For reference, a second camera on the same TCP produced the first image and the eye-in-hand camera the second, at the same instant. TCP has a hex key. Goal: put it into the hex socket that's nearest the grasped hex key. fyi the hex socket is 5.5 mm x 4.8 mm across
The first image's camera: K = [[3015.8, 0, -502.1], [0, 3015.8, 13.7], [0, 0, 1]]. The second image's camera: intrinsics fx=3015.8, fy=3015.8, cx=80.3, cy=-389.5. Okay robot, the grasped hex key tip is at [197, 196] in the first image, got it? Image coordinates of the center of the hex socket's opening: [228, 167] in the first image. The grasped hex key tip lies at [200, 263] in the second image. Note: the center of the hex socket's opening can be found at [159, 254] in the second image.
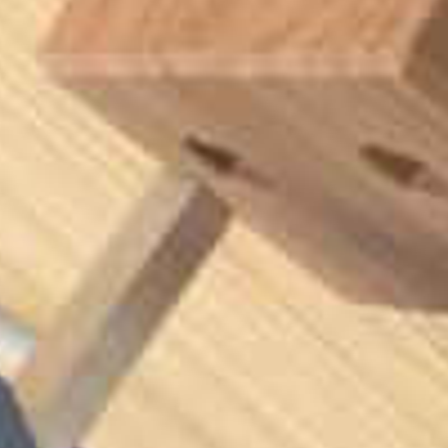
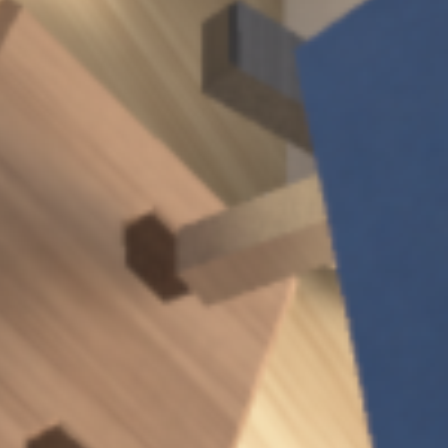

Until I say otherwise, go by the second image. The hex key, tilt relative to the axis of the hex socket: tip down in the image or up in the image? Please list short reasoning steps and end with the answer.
Tip at [200, 263]
10 mm back along its center line: [340, 212]
If it were straight, that would be at [330, 185]
The difference has a component of 28.1 px down in the image
At about 19.53 px/mm, that's 28.1 / 19.53 = 1.4 mm
Its tail end leans asin(1.4 / 10) = 8° that way, so its tip points up in the image
Final answer: up
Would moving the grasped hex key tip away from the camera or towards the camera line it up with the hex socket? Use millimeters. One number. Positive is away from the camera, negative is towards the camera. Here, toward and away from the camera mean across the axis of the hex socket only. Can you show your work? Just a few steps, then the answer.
The second image: tip at [200, 263], hex socket at [159, 254]
The first image: tip at [197, 196], hex socket at [228, 167]
Let g be the gap along the axis, d the offset away from the second image's camera, and s the offset downward in the second image
s ≈ 1.6 mm
In the second image it looks 1.7 mm out along the axis: 0.78 g + 0.62 d = 1.7
In the first image it looks -0.6 mm across the axis (right is positive): -0.77 d - 0.64 s = -0.6
Solving: g = 2.6 mm, d = -0.6 mm
Final answer: 0.6
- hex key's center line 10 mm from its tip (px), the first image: [91, 346]
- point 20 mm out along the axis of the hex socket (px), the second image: [421, 94]
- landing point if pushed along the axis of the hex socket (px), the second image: [168, 282]
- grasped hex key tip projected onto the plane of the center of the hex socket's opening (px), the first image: [221, 155]
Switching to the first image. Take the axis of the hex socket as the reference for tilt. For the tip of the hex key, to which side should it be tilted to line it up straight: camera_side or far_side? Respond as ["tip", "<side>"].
["tip", "camera_side"]
